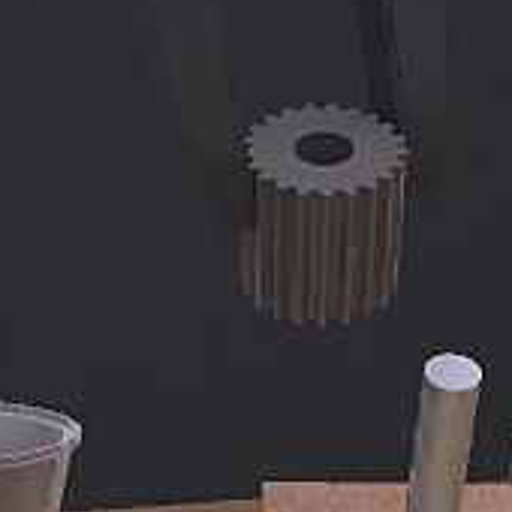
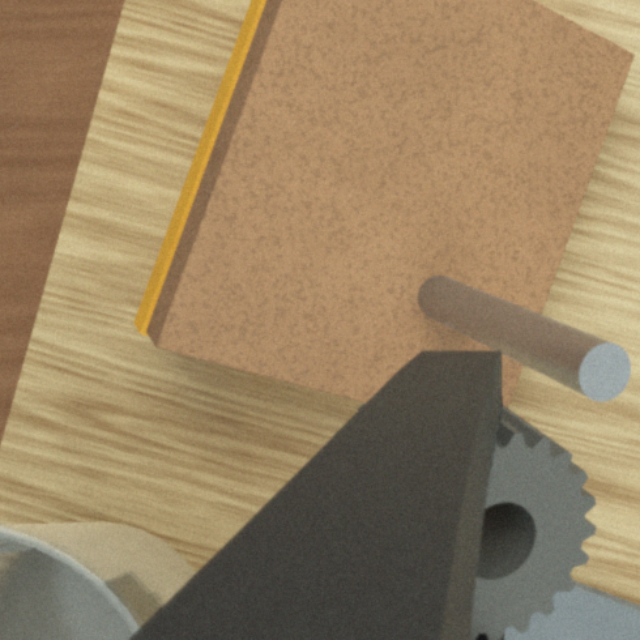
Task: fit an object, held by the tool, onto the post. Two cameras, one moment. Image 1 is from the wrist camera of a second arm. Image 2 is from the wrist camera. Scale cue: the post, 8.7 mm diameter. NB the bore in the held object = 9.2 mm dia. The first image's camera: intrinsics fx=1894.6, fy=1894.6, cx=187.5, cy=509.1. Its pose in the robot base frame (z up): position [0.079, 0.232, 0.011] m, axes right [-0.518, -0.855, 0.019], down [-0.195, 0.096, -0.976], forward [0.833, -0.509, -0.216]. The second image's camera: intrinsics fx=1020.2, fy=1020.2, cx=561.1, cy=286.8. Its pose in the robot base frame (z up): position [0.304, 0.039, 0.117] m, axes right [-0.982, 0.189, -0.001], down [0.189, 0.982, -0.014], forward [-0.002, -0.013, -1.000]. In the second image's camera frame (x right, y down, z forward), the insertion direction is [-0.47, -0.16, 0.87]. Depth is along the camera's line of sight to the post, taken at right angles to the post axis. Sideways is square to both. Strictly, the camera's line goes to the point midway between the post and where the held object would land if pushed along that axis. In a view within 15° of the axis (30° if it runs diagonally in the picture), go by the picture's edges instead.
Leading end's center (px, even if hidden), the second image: [422, 465]
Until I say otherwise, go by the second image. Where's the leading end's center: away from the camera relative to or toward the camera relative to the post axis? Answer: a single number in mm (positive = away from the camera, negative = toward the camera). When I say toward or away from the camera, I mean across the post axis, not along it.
-18
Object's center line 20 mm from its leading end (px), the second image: [484, 526]
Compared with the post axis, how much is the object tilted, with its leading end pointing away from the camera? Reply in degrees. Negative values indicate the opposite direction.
-1.4
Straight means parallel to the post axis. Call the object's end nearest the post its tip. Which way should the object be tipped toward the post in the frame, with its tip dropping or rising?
dropping
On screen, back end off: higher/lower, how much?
Lower, 2.0°
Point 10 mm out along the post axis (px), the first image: [460, 319]
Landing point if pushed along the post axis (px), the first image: [319, 280]
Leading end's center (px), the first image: [319, 277]
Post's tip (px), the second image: [605, 372]
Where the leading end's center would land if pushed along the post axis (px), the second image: [420, 464]
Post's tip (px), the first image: [452, 372]
